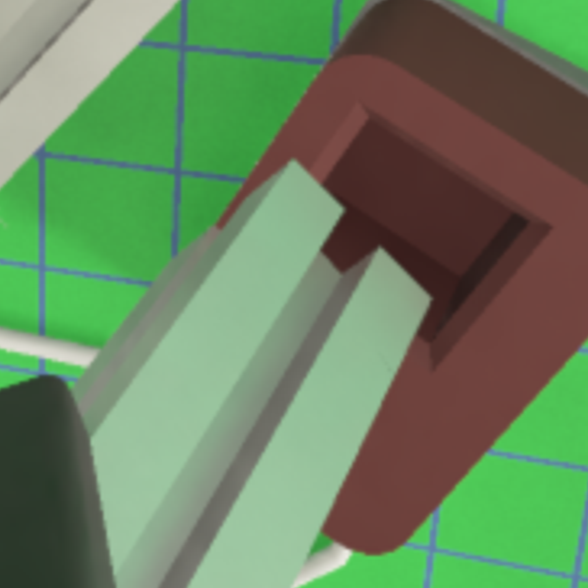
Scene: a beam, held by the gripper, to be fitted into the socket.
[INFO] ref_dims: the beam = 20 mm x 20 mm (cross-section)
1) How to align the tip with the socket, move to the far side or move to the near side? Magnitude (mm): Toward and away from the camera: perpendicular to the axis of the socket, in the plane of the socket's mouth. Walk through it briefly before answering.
Tip at (296, 278), socket at (395, 239)
Gap along the axis ≈ 19.3 mm
Pushed straight in, it lands at (342, 205)
Its miss has a component of 4.0 px to the near side
Scale that way ≈ 7.51 px/mm
Offset = 4.0 / 7.51 = 0.5 mm
Final answer: far side, 0.5 mm
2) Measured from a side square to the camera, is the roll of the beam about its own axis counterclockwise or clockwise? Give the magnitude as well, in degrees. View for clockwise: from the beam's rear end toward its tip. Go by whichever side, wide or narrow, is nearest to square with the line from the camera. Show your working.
Across its tip, its midline runs from (229, 211) to (363, 346)
Square to the camera, that would run from (214, 228) to (379, 329)
So it's rolled about 17° clockwise
Final answer: clockwise, 17 degrees
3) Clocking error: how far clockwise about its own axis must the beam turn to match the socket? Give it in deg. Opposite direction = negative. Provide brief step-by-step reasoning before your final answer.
Across its tip, its midline runs from (229, 211) to (363, 346)
Matched to the socket, that would run from (217, 224) to (377, 333)
So it's rolled about 14° clockwise
Final answer: -14
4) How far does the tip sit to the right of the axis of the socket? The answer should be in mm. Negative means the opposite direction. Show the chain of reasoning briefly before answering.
Tip at (296, 278), socket at (395, 239)
Gap along the axis ≈ 19.3 mm
Pushed straight in, it lands at (342, 205)
Its miss has a component of 63.1 px left
Scale that way ≈ 9.05 px/mm
Offset = 63.1 / 9.05 = 7.0 mm
Final answer: -7.0
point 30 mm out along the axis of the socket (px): (325, 364)
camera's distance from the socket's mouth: 21.5 cm
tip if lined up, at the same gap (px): (352, 316)
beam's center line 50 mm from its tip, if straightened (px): (130, 537)
